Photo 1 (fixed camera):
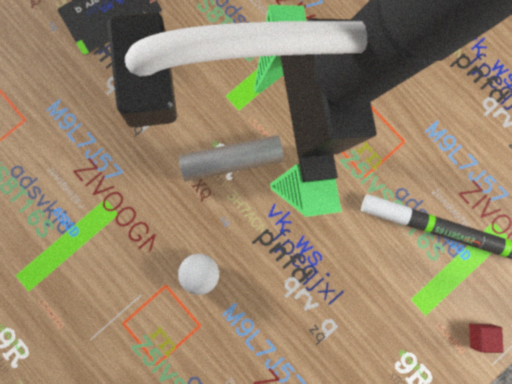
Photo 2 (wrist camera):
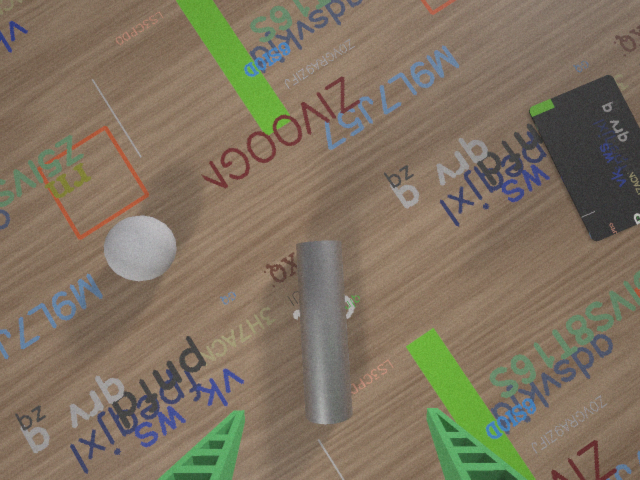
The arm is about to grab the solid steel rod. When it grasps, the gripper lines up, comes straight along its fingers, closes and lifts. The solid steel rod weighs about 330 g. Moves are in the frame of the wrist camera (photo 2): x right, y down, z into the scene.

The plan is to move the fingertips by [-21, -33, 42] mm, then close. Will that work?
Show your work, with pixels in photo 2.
Open fingertips: [221, 316] and [364, 314]
Their height above the table: 12 mm
Way in: clear.
The fingers overlap it by 14 mm from their tips.
Width at the pads: 25 mm
Once gripped, the pads press on it about 10° from head-on.
Weight: about 330 g
Center of mass: [323, 326]
The pads can hold that.
Answer: Yes

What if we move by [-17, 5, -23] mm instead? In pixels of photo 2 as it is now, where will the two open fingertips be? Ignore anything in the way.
[183, 461] and [397, 459]

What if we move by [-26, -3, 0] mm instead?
[182, 408] and [363, 406]

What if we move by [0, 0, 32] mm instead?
[257, 385] and [408, 383]

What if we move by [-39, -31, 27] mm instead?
[175, 326] and [330, 324]
